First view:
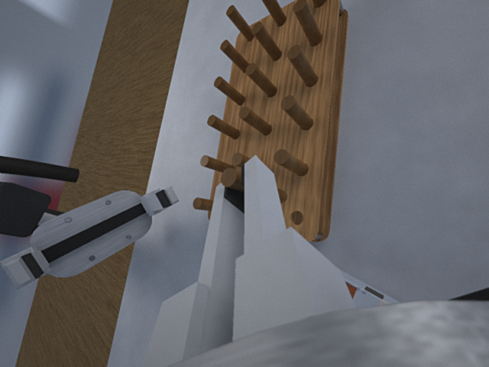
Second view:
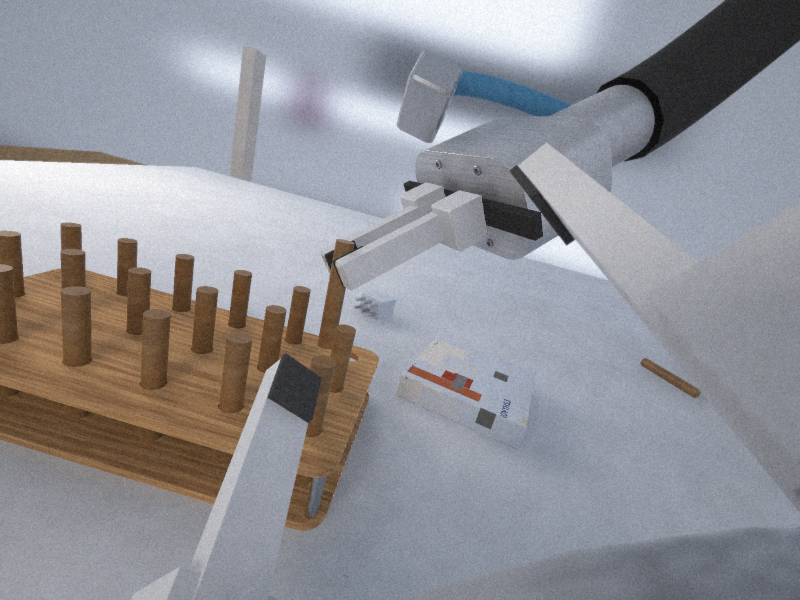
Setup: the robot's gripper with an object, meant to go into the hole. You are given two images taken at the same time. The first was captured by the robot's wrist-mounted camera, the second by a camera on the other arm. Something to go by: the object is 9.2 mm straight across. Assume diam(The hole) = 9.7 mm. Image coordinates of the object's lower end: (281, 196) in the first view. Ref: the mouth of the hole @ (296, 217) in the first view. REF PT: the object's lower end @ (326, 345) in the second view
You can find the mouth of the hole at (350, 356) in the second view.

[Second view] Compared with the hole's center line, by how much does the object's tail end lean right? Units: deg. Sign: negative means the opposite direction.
-1

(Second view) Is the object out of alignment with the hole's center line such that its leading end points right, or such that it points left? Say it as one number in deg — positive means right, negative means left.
1

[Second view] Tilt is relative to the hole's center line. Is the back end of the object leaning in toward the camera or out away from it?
away

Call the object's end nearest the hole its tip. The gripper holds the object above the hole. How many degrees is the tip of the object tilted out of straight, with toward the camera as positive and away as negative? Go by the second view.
+2°

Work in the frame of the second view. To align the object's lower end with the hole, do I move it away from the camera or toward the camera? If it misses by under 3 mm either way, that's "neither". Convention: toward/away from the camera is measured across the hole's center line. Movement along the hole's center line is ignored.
away

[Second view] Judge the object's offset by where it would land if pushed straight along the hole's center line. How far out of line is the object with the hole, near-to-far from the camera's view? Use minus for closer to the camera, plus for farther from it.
-7.1 mm

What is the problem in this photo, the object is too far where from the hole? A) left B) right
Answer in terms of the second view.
A
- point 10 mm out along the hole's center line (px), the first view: (290, 216)
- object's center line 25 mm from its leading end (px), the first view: (262, 189)
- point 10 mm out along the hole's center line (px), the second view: (353, 340)
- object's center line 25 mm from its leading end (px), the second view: (334, 301)
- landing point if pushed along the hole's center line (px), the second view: (323, 357)
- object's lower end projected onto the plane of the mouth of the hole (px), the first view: (286, 198)

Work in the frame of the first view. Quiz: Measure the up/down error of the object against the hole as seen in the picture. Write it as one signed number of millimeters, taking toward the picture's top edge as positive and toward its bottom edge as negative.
+11.7 mm

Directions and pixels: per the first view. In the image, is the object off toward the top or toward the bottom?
Top
